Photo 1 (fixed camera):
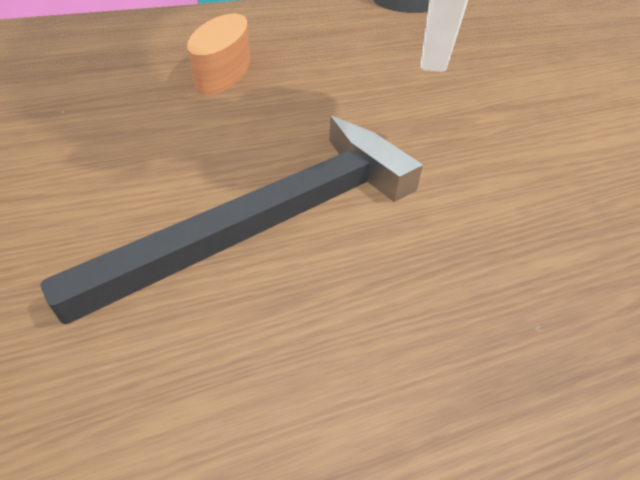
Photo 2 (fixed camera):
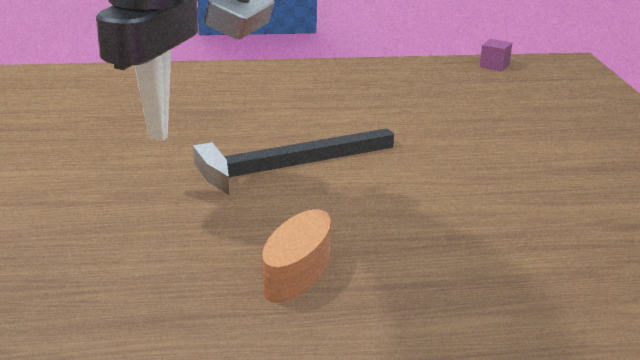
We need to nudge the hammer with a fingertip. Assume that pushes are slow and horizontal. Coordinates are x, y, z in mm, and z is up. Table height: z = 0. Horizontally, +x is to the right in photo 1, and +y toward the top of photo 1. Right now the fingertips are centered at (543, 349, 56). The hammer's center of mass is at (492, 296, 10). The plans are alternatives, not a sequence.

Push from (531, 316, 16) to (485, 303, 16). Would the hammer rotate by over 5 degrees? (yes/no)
yes

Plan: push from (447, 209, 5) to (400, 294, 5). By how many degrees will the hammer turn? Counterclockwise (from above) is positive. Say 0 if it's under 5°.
-38

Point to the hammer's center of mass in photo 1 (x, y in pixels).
(357, 166)
